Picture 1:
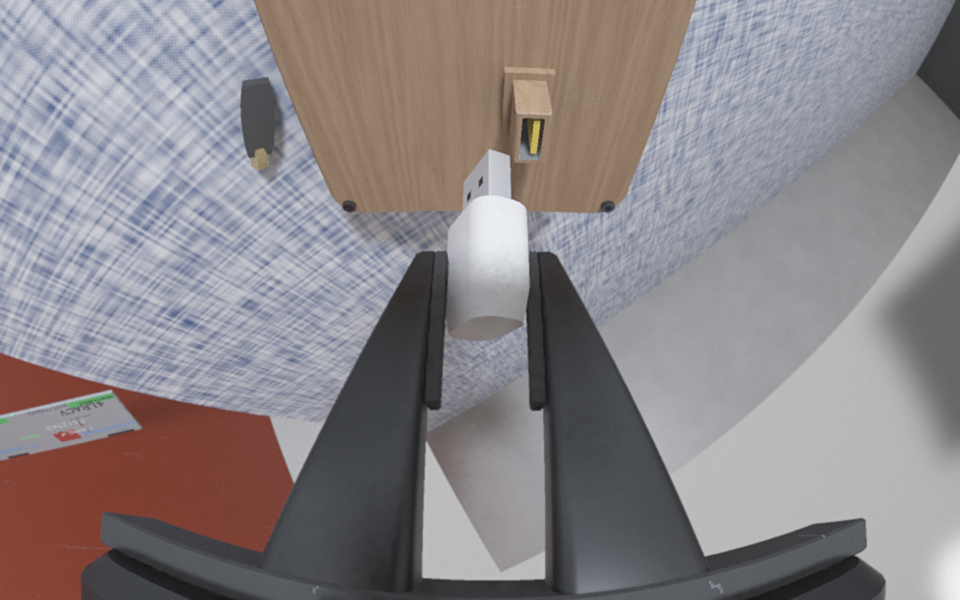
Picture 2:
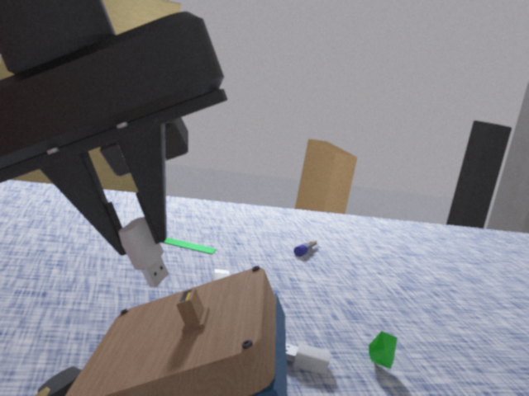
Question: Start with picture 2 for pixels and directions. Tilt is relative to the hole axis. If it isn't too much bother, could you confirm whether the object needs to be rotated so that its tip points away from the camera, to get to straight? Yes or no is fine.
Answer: No
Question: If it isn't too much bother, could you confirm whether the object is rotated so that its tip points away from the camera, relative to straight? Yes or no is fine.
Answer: Yes
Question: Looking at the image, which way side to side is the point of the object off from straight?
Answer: Right
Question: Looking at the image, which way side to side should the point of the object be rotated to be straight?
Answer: Left
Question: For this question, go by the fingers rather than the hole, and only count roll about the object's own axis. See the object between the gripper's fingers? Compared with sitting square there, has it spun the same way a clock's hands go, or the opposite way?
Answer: It has spun the same way as a clock's hands, by 26°.
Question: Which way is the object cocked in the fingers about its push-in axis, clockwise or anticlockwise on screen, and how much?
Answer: clockwise, 26°
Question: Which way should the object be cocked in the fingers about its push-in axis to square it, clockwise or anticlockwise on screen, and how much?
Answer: anticlockwise, 26°
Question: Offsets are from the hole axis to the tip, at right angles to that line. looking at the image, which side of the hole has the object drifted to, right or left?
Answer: left
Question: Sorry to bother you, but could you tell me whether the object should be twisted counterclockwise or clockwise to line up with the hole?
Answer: Counterclockwise
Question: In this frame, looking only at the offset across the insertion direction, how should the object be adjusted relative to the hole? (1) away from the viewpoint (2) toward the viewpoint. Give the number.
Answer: 2
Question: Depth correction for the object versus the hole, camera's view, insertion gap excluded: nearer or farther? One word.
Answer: nearer
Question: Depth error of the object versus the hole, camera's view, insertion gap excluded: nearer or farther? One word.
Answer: farther
